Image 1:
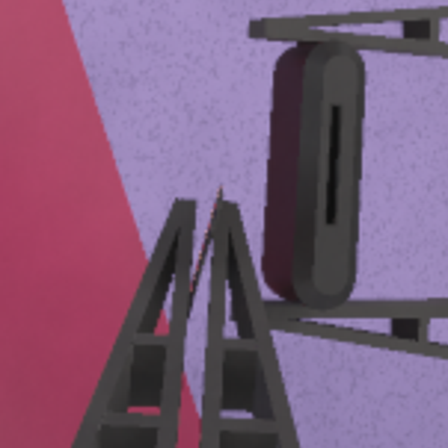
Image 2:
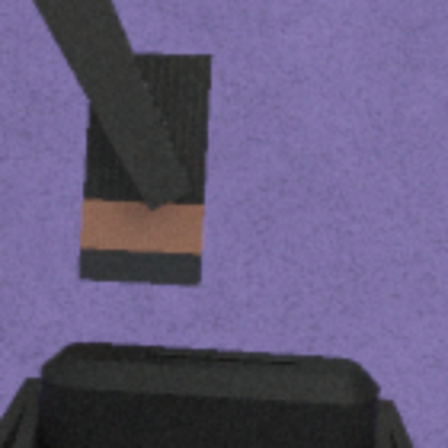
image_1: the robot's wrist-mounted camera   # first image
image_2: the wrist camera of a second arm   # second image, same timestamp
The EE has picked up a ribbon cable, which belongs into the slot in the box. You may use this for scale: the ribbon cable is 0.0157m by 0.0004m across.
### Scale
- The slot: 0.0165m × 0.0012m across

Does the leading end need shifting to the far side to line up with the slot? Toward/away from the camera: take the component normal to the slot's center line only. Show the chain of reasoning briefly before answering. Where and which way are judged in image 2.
Image 2: leading end at [138, 283], slot at [223, 357]
Image 1: leading end at [204, 240], slot at [333, 164]
Let g be the gap along the axis, d the offset away from image 2's camera, and s the offset to the right in image 2
s ≈ -10.6 mm
In image 2 it looks 8.4 mm out along the axis: 0.92 g + 0.39 d + 0.01 s = 8.4
In image 1 it looks -16.7 mm out along the axis: 0.37 g - 0.93 d - 0.05 s = -16.7
Solving: g = 1.2 mm, d = 19.0 mm
Answer: No
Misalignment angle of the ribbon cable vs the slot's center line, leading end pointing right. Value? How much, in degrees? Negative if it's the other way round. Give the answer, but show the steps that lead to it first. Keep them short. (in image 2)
Leading end at [138, 283]
20 mm back along its center line: [147, 122]
If it were straight, that would be at [148, 127]
The difference has a component of 2.4 px left
At about 8.05 px/mm, that's 2.4 / 8.05 = 0.3 mm
Its tail end leans asin(0.3 / 20) = 1° that way, so its leading end points right
Answer: 1
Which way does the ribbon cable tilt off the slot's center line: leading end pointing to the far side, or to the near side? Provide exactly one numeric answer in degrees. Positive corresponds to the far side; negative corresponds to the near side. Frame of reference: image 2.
-17
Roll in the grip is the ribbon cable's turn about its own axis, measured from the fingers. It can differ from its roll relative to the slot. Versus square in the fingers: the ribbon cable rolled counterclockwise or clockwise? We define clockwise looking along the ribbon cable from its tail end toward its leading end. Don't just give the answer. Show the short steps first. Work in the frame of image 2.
Across its leading end, its midline runs from [80, 280] to [198, 286]
Square in the fingers, that would run from [77, 280] to [199, 285]
So it's rolled about 12° clockwise
Answer: Clockwise
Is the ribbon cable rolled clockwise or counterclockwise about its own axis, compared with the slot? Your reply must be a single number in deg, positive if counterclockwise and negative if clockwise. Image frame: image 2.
-12
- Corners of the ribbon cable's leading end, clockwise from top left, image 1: [219, 185], [222, 185], [190, 297], [187, 296]
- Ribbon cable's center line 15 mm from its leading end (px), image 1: [204, 251]
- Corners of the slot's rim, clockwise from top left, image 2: [150, 351], [296, 360], [296, 364], [149, 355]
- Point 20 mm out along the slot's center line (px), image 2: [235, 187]
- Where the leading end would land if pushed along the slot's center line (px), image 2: [138, 292]
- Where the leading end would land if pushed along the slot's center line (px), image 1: [202, 239]
